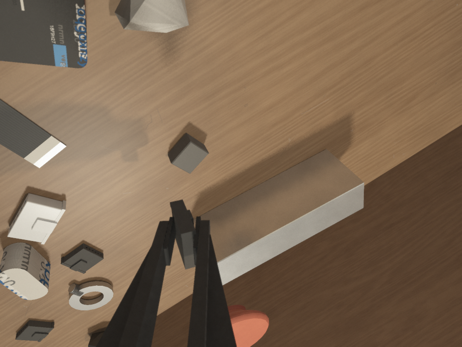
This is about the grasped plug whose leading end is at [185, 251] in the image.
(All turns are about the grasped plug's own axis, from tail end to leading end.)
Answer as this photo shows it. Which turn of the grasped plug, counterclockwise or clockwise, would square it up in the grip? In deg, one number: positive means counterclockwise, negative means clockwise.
-19.6
